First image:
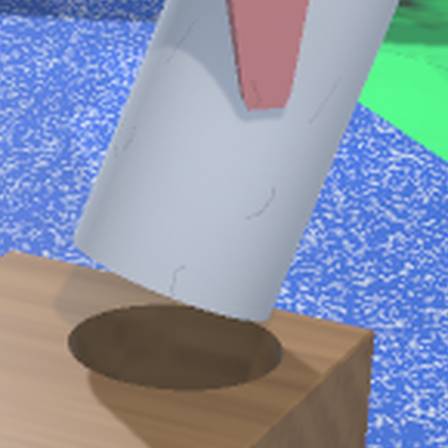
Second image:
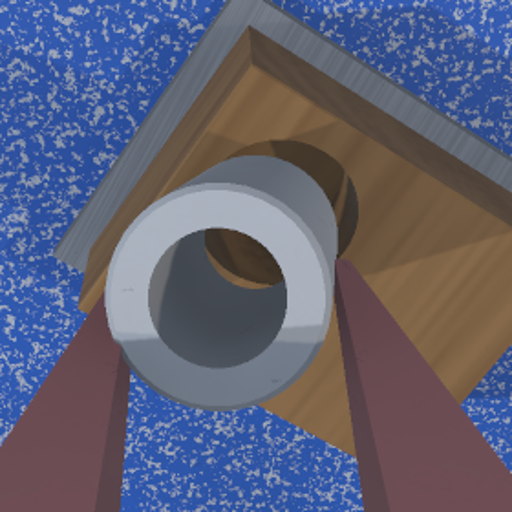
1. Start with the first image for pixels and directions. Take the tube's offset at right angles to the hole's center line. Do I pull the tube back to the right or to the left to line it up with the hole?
right
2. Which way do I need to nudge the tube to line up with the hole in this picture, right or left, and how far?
Right, 1 mm
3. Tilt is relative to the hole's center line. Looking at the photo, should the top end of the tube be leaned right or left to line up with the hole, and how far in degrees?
Left, 19°
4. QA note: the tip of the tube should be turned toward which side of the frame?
Right
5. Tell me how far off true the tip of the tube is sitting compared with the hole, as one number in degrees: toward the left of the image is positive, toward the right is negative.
19°
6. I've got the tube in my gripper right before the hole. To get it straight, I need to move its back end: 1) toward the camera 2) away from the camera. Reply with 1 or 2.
1
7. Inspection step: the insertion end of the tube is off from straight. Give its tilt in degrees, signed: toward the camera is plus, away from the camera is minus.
11°
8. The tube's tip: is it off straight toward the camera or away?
Toward, by 11°.
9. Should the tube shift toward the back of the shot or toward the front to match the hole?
Toward the front
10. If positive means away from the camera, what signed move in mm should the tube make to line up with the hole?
-5 mm
